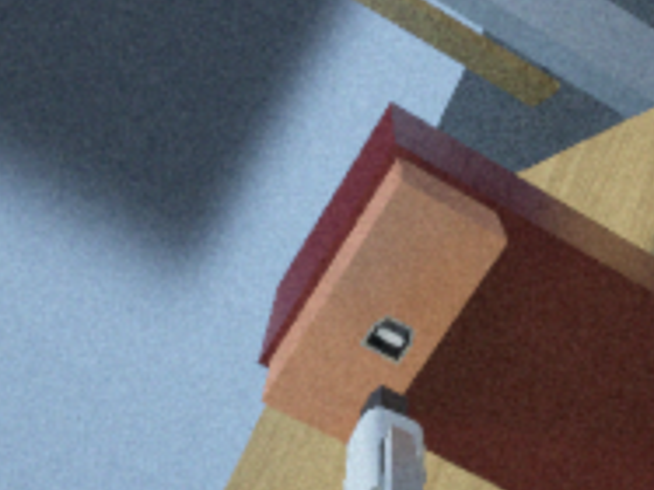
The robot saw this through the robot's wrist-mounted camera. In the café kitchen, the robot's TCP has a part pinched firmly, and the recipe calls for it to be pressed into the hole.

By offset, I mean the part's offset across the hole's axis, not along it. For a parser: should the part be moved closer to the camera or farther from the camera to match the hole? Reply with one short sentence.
It should be moved closer to the camera.
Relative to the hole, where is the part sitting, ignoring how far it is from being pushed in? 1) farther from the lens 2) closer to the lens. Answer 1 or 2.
1
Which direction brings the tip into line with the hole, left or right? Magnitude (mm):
1.3 mm right
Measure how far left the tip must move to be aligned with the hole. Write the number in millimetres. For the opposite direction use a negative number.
-1.3
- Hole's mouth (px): (390, 338)
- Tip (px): (386, 404)
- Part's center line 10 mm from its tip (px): (385, 433)
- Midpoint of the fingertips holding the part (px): (374, 475)
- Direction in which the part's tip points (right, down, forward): [0.02, -0.24, 0.97]
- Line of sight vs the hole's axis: 28.5°
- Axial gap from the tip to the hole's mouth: 23.0 mm
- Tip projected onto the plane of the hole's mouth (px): (384, 346)
